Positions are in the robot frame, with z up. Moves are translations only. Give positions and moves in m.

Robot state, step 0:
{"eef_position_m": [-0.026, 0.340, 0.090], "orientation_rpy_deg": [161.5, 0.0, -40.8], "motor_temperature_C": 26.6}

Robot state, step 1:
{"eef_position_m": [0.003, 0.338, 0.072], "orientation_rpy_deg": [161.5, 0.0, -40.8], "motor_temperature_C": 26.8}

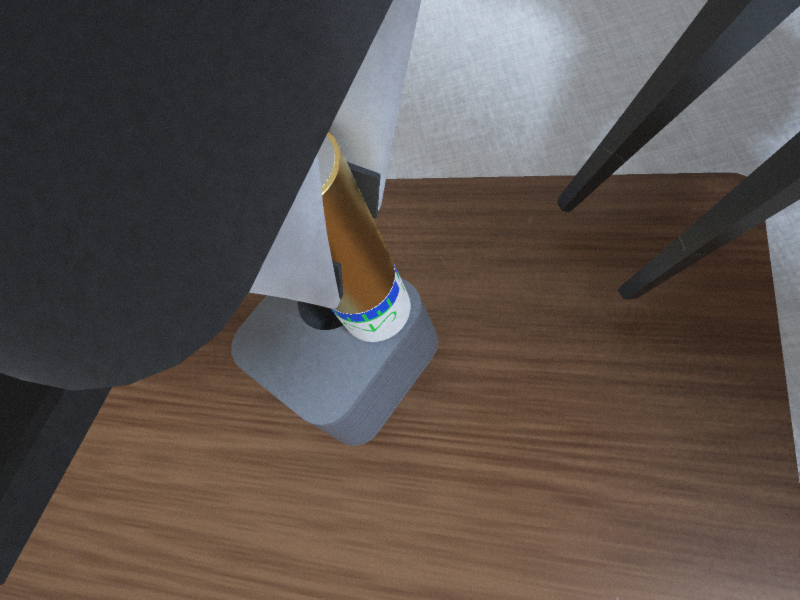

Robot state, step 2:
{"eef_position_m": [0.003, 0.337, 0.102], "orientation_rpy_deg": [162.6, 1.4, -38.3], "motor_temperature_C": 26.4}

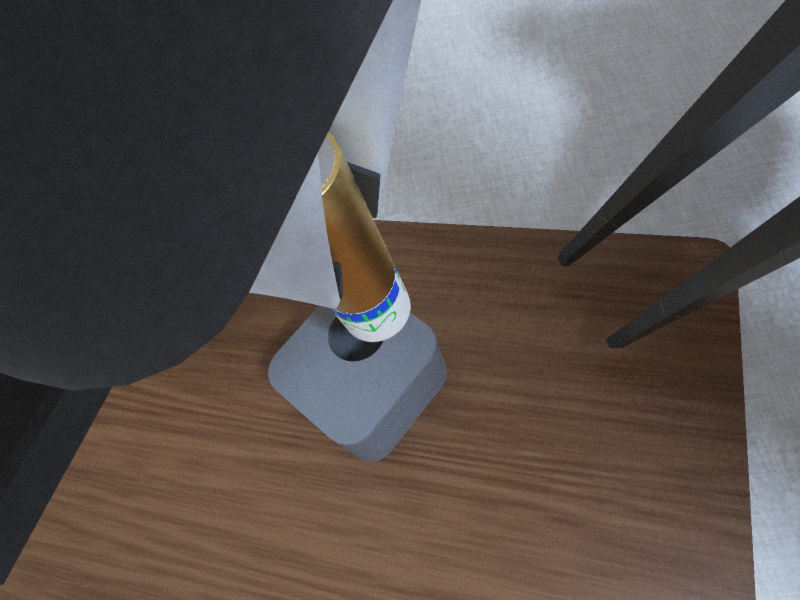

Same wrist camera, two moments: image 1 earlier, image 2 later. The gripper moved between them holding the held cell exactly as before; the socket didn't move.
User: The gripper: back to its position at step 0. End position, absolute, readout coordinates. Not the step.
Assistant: [-0.026, 0.340, 0.090]
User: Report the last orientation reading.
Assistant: [162.6, 1.4, -38.3]
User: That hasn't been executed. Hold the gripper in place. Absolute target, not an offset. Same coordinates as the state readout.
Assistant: [0.003, 0.337, 0.102]
